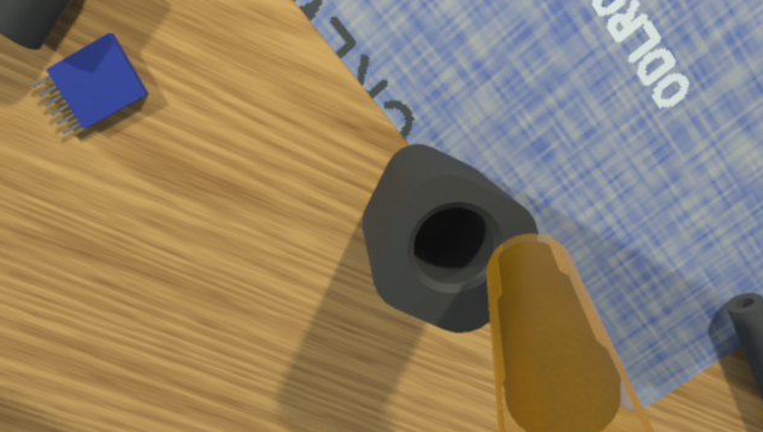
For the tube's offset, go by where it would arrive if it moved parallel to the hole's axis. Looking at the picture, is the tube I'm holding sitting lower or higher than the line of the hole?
lower

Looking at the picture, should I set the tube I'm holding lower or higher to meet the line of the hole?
higher

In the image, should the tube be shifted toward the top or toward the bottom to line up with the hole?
Toward the top

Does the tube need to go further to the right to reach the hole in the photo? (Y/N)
N

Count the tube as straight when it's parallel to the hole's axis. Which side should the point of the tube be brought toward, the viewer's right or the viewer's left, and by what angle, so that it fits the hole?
The viewer's left, 13°

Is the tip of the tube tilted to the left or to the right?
The tip is tilted to the right.

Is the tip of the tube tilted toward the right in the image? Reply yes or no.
yes
